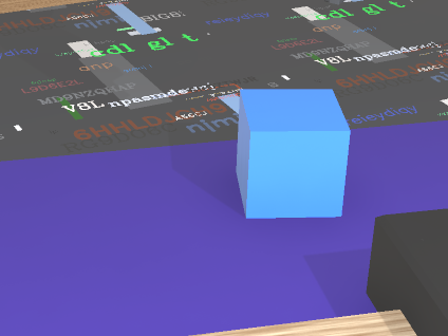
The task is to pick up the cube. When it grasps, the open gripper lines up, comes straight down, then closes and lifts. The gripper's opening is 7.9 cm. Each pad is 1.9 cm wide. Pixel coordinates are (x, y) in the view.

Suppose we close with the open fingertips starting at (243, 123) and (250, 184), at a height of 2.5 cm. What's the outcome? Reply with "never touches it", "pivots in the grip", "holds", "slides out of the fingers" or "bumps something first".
holds
